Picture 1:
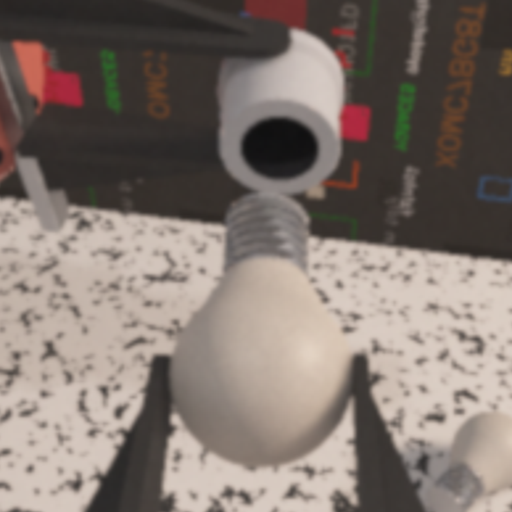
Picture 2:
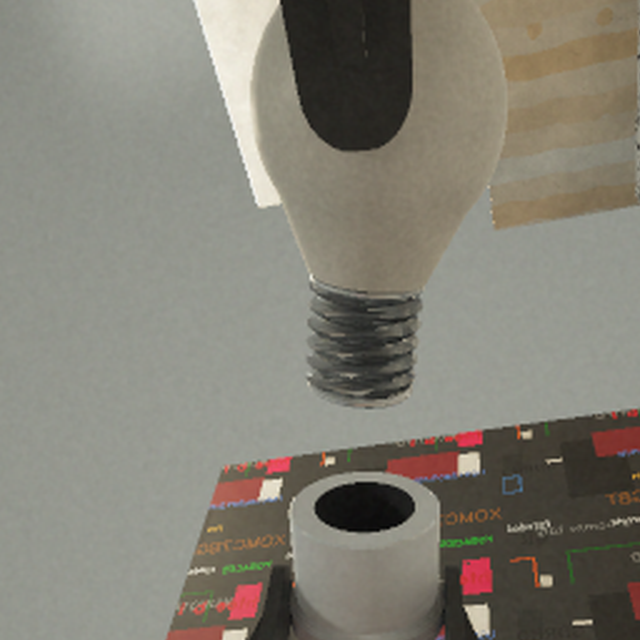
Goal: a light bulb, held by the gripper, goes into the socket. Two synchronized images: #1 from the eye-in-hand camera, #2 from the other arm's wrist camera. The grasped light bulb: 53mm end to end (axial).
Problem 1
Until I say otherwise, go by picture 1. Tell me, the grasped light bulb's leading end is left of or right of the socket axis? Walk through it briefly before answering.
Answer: Leading end at (266, 219), socket at (279, 149)
Gap along the axis ≈ 22.4 mm
Pushed straight in, it lands at (269, 149)
Its miss has a component of 10.7 px left
Scale that way ≈ 4.56 px/mm
Offset = 10.7 / 4.56 = 2.3 mm
=> Left
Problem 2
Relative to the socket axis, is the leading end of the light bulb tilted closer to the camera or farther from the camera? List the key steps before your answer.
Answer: If it were straight, the light bulb would be seen about 43° from end-on
It's seen about 48° from end-on
Its back end leans 48 - 43 = 5° farther from the camera, so its leading end points closer to the camera
=> Closer
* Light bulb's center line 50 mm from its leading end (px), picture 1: (260, 442)
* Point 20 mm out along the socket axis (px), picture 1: (278, 211)
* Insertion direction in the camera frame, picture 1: [-0.02, -0.79, 0.61]
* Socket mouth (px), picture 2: (364, 505)
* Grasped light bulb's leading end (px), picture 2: (359, 387)
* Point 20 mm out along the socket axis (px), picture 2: (361, 396)
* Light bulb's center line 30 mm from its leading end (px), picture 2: (375, 174)
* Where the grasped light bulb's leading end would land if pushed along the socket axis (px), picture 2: (363, 512)
